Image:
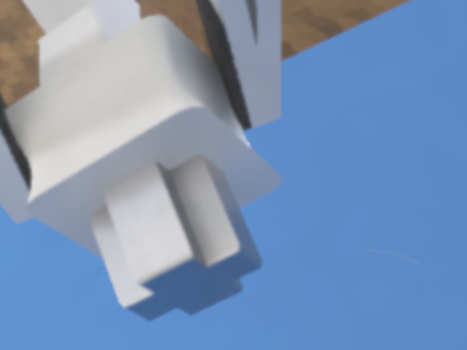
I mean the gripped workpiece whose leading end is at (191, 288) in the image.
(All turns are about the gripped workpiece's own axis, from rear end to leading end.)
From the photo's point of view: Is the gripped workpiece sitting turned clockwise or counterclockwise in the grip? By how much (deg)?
Counterclockwise, 16°
